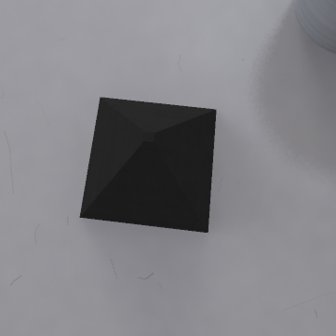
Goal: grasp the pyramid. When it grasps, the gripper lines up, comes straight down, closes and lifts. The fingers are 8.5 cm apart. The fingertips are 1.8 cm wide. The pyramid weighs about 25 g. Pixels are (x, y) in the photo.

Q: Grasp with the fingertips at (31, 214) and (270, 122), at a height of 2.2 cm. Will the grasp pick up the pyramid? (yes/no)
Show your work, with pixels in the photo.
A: Way in: clear.
The fingers overlap it by 1.2 cm from their tips.
They meet a corner or a slope.
That's too steep for friction to hold.
Answer: no
